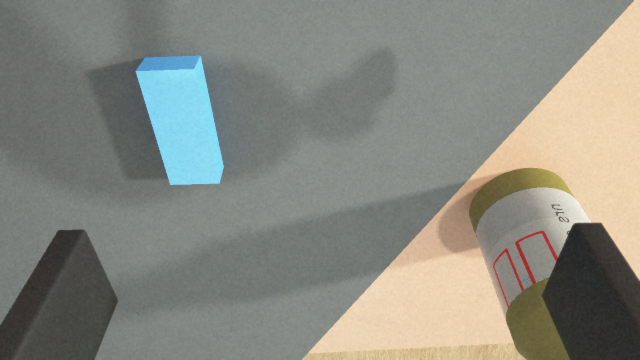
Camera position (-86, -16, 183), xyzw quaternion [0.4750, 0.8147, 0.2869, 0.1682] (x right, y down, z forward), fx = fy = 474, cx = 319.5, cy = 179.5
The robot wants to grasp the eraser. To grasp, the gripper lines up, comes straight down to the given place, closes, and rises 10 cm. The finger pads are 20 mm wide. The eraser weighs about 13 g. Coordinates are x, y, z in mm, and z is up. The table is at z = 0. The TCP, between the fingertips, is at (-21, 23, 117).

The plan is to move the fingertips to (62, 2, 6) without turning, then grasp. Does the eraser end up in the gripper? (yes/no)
yes

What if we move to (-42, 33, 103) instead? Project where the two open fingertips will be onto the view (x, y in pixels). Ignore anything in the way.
(199, 176) and (636, 170)

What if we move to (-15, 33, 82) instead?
(180, 194) and (515, 189)

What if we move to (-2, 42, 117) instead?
(167, 339) and (553, 335)

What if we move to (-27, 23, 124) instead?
(99, 274) and (590, 268)

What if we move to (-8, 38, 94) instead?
(182, 245) and (526, 241)
